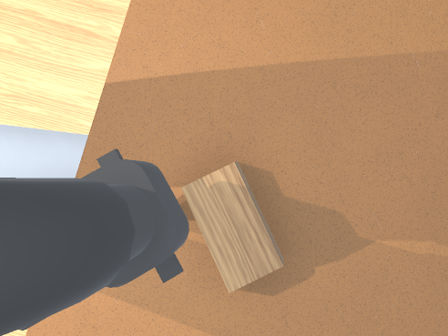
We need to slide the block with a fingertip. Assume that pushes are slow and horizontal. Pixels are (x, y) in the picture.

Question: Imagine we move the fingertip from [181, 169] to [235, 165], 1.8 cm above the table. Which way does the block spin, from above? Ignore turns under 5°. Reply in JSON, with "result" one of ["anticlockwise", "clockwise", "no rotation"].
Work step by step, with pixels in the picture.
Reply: In the picture, it goes mostly right.
The center of mass is at [233, 224].
The push's line passes above the center of mass.
Pushing right, above the center of mass, turns it clockwise.
Answer: {"result": "clockwise"}
